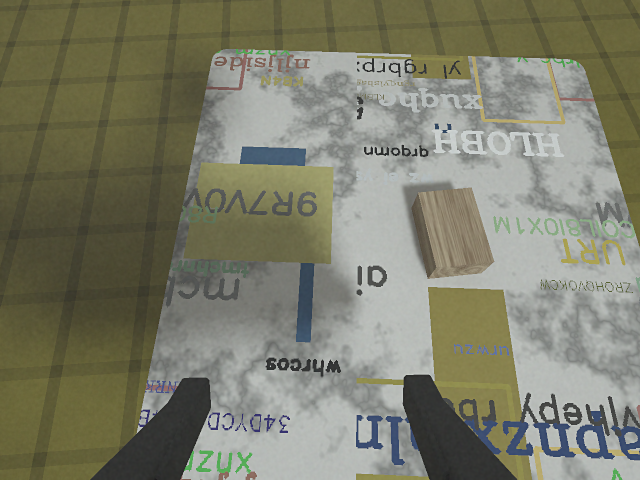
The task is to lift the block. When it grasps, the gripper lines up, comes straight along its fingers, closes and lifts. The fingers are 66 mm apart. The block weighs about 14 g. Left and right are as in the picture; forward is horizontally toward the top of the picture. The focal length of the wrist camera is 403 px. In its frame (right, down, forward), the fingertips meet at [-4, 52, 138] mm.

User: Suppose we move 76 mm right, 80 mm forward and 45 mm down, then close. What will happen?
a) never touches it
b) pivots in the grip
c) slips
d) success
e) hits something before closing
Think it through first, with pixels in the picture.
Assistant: Open fingertips: [393, 236] and [518, 235]
Their height above the table: 17 mm
Way in: clear.
The fingers overlap it by 4 mm from their tips.
Width at the pads: 30 mm
Once gripped, the pads press on it about 5° from head-on.
Weight: about 14 g
Center of mass: [449, 232]
The pads can hold that.
Answer: d

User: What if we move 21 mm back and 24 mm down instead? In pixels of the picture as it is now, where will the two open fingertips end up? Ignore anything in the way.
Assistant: [220, 455] and [395, 453]

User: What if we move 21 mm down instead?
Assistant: [223, 396] and [392, 394]

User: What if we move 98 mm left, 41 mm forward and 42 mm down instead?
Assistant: [36, 307] and [174, 305]
